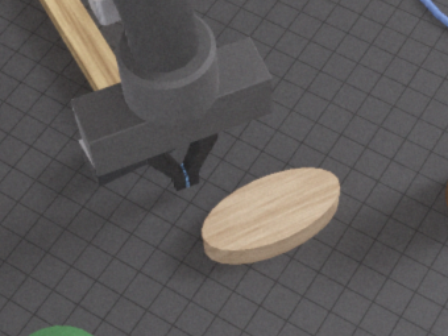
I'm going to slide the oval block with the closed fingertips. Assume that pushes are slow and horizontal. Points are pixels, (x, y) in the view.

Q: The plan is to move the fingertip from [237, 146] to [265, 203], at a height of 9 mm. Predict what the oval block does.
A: It slides along with almost no turn.

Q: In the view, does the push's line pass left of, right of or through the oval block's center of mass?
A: Through it

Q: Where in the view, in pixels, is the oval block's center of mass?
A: [271, 215]
